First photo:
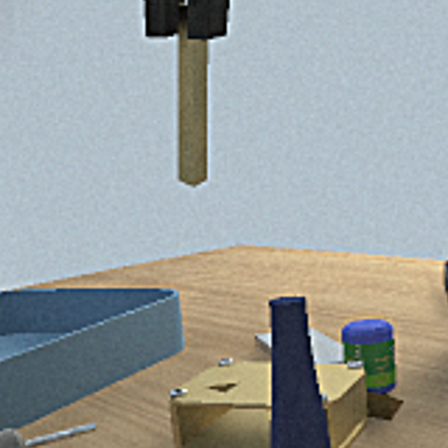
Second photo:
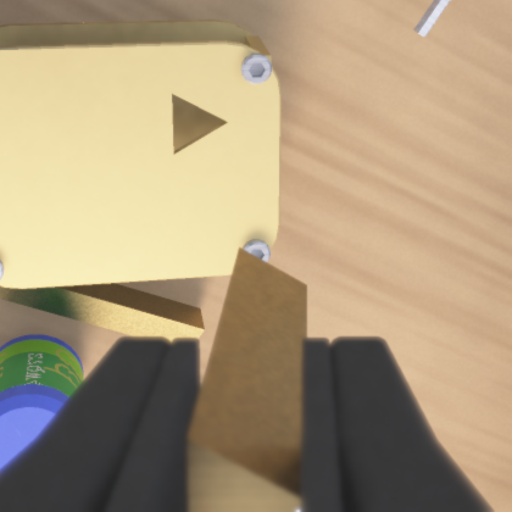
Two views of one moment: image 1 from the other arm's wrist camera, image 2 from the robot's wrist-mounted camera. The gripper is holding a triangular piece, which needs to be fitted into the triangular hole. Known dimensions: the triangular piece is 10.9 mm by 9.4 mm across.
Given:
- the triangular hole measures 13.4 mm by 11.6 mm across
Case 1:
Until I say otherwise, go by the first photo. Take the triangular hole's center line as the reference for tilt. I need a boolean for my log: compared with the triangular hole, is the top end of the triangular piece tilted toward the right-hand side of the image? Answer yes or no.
yes

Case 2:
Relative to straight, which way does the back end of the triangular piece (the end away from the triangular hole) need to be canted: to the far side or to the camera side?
Far side

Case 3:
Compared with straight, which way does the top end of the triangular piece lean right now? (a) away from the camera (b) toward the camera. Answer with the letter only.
b

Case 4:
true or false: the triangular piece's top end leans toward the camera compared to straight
true

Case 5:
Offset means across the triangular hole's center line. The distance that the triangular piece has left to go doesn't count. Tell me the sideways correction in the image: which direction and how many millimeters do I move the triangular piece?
Right, 3.4 mm
